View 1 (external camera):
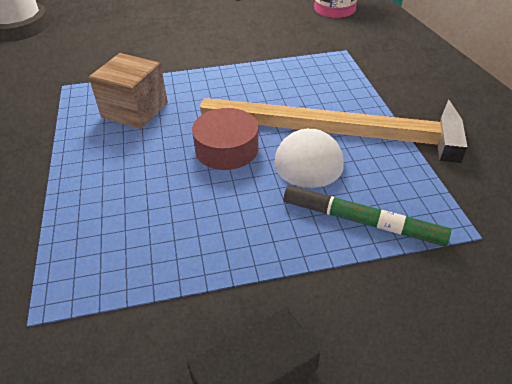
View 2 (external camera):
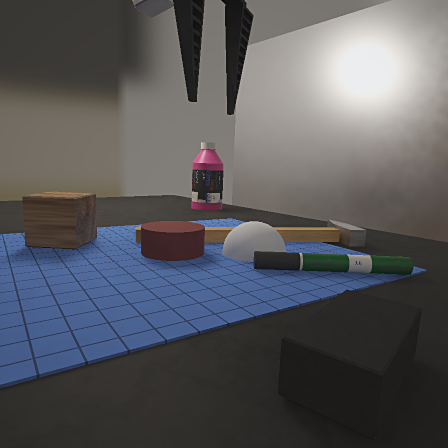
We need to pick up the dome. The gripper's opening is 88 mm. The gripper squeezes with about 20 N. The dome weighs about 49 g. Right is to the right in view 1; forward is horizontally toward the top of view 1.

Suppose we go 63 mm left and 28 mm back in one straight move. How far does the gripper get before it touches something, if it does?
All the way
